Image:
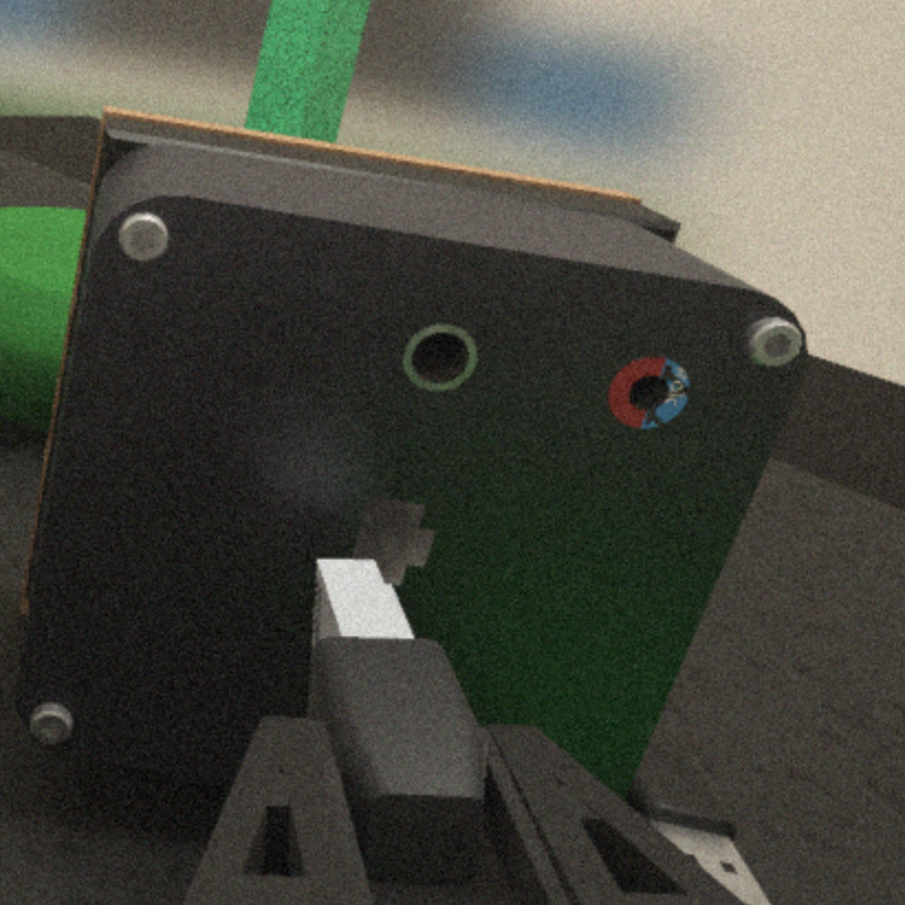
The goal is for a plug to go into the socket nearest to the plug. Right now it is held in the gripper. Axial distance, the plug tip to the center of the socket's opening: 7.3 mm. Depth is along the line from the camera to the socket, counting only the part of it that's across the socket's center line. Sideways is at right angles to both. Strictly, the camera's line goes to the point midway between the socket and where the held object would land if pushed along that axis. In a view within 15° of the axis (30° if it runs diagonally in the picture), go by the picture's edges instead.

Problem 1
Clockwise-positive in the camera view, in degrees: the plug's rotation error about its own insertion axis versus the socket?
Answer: -10°
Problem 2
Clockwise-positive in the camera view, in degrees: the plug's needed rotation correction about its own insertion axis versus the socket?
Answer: 10°
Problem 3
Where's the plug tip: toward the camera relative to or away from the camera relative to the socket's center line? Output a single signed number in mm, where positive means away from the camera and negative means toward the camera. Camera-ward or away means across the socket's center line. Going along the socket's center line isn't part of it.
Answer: 0.6
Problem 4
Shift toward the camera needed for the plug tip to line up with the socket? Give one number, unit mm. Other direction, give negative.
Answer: 0.6
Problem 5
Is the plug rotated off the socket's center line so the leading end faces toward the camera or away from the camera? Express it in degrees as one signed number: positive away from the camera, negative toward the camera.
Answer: 1
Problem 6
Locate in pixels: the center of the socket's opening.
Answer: (385, 541)
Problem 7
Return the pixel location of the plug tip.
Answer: (342, 600)
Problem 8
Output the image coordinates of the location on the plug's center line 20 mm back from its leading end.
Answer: (384, 725)
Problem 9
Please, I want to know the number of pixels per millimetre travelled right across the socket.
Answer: 8.2
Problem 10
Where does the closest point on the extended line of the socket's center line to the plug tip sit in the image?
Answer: (401, 577)
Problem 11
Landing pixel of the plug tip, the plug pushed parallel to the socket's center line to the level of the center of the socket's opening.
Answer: (329, 563)
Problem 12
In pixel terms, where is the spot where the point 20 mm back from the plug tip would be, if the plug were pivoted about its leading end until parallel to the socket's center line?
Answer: (385, 727)
